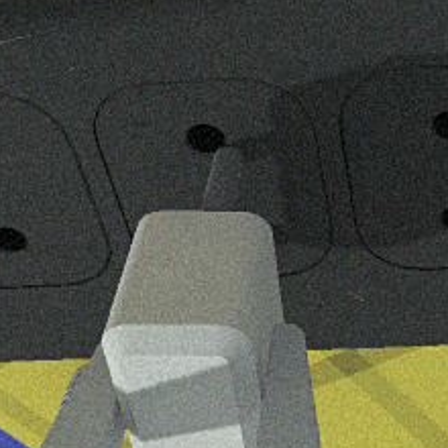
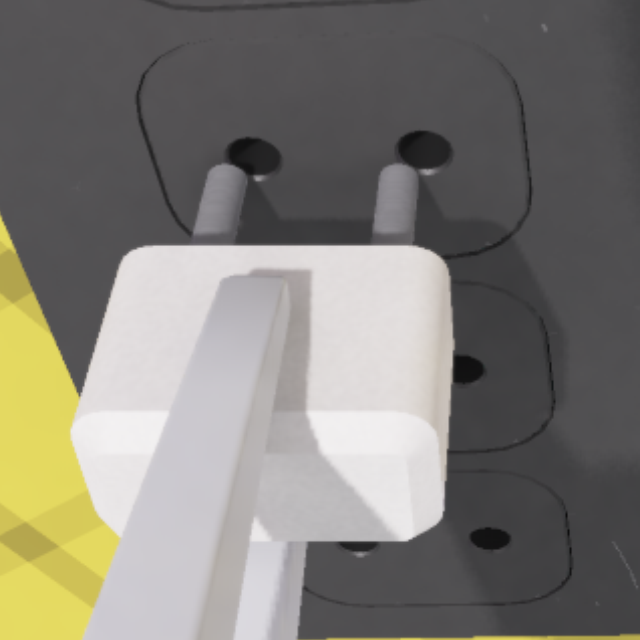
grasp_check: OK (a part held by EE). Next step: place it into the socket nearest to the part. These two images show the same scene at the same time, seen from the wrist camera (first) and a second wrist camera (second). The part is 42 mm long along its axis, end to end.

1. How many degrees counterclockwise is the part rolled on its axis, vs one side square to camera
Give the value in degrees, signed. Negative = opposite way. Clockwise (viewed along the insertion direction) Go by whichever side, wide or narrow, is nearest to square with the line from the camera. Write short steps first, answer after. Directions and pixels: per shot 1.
Across its tip, its midline runs from x=223, y=202 to x=249, y=202
Square to the camera, that would run from x=223, y=200 to x=249, y=205
So it's rolled about 16° counterclockwise
Answer: 16
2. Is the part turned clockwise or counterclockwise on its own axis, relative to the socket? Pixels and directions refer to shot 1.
clockwise
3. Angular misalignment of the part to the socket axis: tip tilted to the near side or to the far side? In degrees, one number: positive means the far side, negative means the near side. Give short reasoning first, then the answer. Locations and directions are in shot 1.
If it were straight, the part would be seen about 44° from end-on
It's seen about 43° from end-on
Its back end leans 44 - 43 = 1° to the near side, so its tip points to the far side
Answer: 1
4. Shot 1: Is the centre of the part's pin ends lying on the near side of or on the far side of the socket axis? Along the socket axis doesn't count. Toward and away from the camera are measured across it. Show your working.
Shot 1: tip at x=236, y=202, socket at x=218, y=187
Shot 2: tip at x=313, y=175, socket at x=338, y=156
Let g be the gap along the axis, d the offset away from shot 1's camera, and s the offset to the right in shot 1
s ≈ 3.3 mm
In shot 1 it looks 1.8 mm out along the axis: 0.69 g + 0.73 d - 0.01 s = 1.8
In shot 2 it looks -2.2 mm across the axis (right is positive): -1.0 d - 0.04 s = -2.2
Solving: g = 0.5 mm, d = 2.1 mm
Answer: far side
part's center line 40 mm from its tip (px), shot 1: x=191, y=410
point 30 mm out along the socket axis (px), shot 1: x=184, y=337
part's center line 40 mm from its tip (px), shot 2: x=261, y=475
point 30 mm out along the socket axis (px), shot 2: x=297, y=368
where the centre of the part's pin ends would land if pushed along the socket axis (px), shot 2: x=314, y=173
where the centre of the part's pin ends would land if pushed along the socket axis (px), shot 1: x=237, y=201
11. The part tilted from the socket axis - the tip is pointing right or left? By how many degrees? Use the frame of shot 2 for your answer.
left, 1°
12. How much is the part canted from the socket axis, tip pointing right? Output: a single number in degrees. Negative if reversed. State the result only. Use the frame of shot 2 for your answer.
-1
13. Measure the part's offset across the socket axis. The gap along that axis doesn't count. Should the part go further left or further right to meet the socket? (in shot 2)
right
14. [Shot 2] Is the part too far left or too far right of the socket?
left
